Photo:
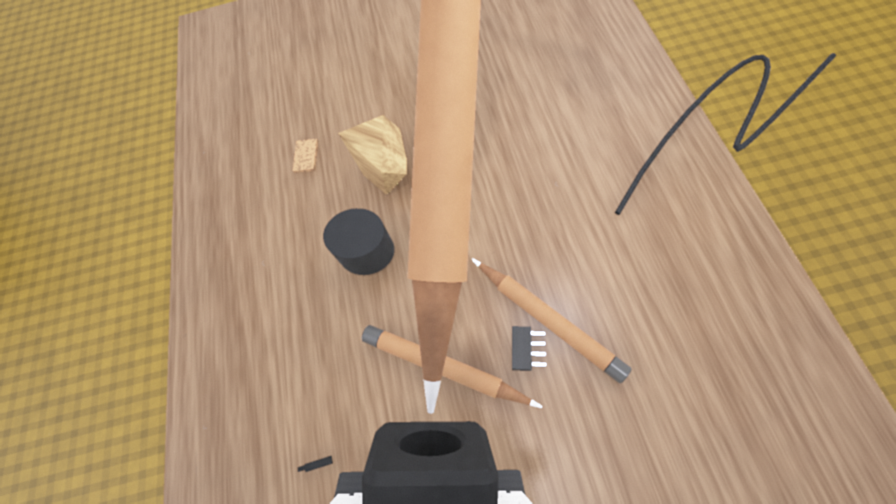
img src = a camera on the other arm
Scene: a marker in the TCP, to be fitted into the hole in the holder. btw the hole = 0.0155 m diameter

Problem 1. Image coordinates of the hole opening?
[430, 438]
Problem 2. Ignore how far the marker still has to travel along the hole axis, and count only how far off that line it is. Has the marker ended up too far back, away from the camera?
Yes
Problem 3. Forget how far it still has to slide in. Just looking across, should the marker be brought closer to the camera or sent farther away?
closer
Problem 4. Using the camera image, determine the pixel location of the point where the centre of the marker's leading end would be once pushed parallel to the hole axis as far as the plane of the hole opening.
[430, 434]
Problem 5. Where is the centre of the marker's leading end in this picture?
[430, 412]
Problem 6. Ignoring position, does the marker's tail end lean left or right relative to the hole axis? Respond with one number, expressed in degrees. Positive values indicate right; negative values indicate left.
+2
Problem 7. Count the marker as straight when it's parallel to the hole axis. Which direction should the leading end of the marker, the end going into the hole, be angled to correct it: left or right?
right
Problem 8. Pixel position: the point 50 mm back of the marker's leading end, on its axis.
[440, 214]
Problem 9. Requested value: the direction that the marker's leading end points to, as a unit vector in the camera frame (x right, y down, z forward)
[-0.05, 1.00, 0.01]
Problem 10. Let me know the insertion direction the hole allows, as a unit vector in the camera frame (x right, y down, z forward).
[-0.01, 1.00, 0.02]
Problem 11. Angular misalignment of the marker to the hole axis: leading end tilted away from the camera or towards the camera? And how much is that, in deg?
0°
